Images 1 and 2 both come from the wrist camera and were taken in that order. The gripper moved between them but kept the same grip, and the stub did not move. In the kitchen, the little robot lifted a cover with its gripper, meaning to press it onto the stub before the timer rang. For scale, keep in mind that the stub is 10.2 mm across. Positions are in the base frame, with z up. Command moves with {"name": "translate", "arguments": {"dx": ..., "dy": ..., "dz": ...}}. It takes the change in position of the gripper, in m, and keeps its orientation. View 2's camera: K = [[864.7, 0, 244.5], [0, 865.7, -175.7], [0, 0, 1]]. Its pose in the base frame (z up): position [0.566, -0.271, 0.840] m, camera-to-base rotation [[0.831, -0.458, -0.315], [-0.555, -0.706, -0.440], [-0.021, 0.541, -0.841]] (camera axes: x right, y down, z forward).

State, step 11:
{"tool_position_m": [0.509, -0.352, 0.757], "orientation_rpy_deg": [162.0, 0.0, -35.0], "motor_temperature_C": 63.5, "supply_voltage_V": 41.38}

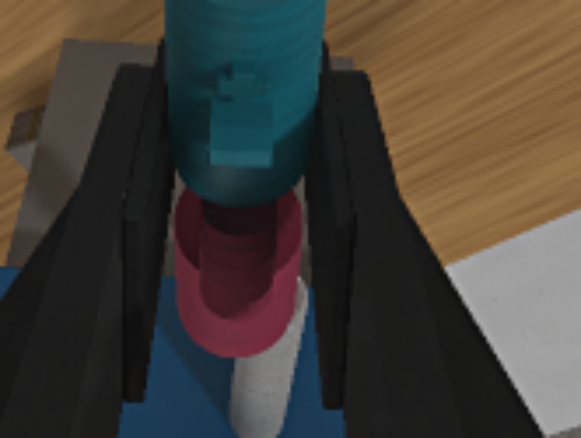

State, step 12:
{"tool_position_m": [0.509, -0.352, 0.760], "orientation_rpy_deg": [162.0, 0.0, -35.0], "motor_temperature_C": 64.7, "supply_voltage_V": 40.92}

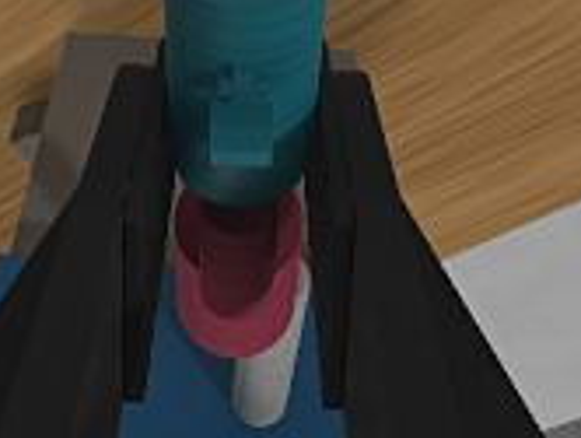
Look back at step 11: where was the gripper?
[0.509, -0.352, 0.757]
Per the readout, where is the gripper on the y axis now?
-0.352
